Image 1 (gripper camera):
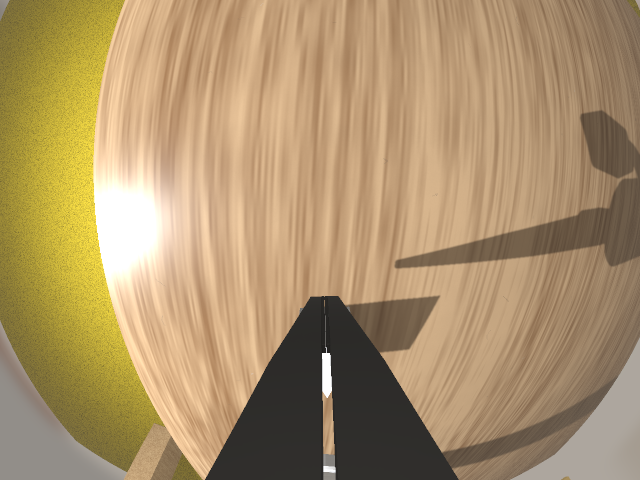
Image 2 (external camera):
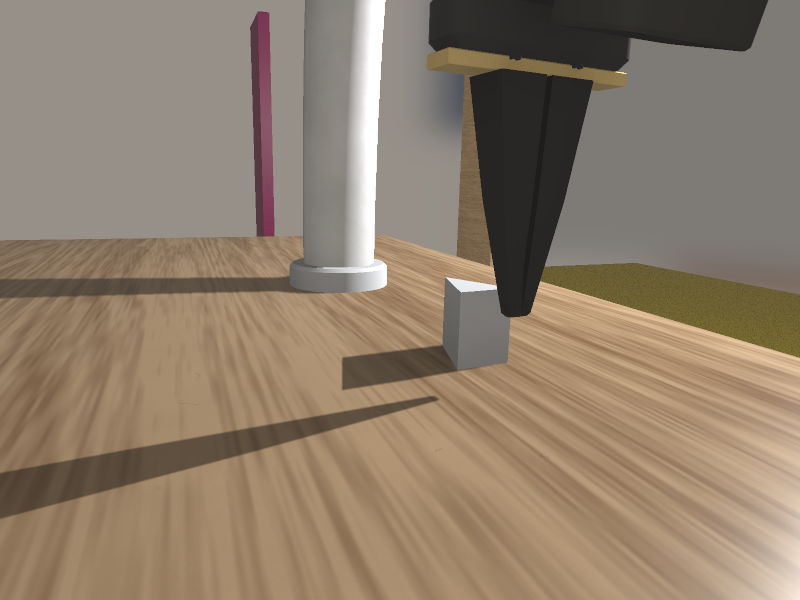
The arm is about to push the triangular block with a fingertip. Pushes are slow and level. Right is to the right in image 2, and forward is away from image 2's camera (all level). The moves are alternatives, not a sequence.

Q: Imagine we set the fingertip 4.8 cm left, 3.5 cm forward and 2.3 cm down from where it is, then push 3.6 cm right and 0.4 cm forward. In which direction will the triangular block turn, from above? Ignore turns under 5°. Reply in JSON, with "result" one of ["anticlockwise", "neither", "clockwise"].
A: {"result": "clockwise"}

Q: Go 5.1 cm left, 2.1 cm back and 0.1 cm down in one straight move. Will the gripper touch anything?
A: No

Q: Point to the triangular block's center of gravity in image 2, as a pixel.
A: (470, 322)

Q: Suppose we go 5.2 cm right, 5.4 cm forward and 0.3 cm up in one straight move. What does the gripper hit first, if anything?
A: Nothing

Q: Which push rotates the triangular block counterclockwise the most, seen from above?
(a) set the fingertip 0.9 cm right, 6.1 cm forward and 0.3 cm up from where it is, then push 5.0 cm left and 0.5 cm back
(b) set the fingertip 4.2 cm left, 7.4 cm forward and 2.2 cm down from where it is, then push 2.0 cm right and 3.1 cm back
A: (a)

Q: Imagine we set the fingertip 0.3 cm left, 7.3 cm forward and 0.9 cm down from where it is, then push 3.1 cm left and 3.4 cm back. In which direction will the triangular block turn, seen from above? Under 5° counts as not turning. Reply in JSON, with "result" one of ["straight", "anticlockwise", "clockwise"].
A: {"result": "anticlockwise"}
